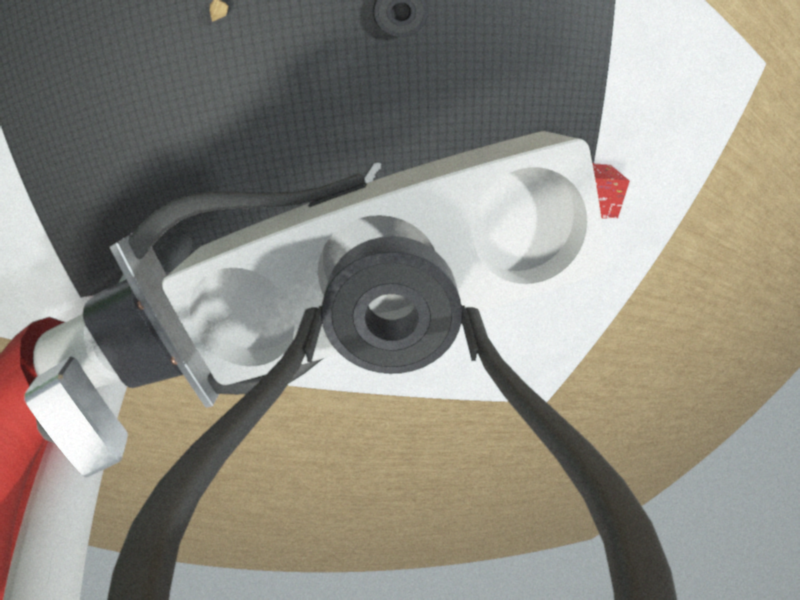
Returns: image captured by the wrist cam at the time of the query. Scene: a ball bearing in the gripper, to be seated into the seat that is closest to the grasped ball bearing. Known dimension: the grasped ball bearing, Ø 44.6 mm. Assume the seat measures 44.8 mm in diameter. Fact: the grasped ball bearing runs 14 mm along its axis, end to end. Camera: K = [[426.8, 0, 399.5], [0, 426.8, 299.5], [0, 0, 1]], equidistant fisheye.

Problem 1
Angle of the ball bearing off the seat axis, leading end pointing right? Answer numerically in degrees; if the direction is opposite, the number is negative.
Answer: 1
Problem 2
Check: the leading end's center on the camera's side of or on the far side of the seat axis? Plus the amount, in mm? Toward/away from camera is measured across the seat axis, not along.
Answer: 3.3 mm to the far side
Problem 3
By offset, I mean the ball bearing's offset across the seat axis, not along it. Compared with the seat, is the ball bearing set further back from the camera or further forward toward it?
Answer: Further back
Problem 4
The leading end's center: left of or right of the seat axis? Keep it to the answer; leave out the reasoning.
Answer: right
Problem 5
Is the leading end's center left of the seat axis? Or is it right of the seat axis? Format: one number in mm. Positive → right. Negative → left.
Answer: 4.7
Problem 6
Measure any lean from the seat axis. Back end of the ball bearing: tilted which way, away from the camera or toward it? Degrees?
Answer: Away from the camera, 2°
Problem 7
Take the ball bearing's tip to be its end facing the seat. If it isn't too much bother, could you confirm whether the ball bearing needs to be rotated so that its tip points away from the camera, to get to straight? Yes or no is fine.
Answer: Yes
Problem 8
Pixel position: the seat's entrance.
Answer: (378, 275)
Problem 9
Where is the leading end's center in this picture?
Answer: (391, 298)
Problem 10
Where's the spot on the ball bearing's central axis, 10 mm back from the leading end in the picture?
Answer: (391, 312)
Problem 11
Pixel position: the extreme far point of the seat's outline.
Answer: (378, 328)
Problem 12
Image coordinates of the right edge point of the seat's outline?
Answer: (440, 275)
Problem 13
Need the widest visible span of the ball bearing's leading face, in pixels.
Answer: 130
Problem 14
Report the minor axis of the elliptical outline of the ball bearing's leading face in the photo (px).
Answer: 115
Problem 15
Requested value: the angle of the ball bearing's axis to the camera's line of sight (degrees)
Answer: 28
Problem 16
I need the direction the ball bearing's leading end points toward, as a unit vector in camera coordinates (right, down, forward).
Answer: [-0.01, -0.47, 0.88]
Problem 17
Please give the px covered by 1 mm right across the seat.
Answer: 2.8
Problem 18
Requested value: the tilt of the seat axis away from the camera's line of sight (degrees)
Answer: 23
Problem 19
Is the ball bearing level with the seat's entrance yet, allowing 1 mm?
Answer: no
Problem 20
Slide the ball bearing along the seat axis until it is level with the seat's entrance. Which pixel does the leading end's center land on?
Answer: (391, 283)
